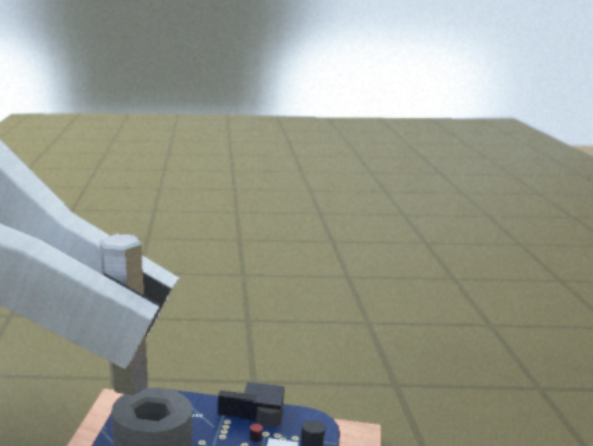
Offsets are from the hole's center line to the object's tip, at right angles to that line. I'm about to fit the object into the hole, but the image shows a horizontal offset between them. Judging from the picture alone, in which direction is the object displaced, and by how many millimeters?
Left, 5.4 mm.
